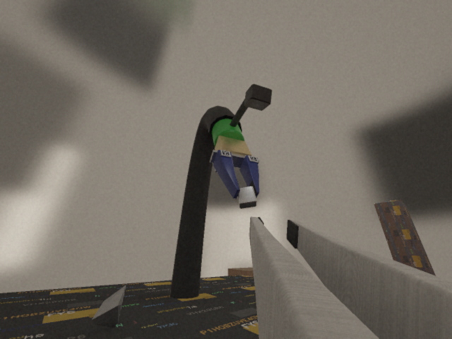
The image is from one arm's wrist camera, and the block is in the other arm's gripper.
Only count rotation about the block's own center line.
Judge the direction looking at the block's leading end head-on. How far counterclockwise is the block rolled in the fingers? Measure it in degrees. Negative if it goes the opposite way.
25

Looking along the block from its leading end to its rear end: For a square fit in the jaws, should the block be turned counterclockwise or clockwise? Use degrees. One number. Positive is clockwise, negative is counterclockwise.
25

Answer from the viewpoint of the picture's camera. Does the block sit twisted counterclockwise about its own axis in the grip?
Yes
